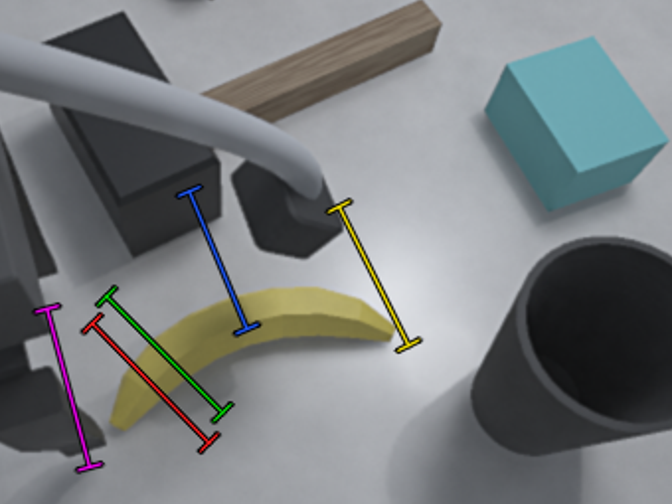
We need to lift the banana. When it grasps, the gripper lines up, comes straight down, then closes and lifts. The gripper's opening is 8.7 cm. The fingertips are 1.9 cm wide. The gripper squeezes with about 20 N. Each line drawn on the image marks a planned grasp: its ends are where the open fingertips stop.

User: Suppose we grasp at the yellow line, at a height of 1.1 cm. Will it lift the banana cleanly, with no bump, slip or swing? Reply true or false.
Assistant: false
